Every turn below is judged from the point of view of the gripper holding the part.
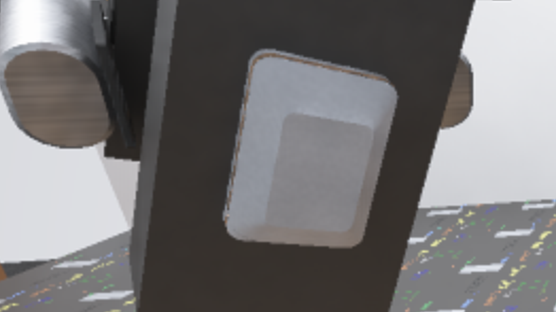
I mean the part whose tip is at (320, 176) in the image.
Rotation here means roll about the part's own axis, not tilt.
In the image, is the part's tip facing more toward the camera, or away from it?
toward

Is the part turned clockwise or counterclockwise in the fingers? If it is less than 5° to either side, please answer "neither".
counterclockwise
